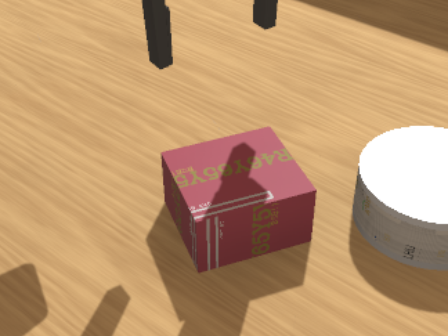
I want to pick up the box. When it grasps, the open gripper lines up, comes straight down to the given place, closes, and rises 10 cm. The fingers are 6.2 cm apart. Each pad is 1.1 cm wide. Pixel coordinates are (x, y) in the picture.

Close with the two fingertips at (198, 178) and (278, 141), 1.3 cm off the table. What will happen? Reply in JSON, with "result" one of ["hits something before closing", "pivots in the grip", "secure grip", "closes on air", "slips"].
{"result": "hits something before closing"}
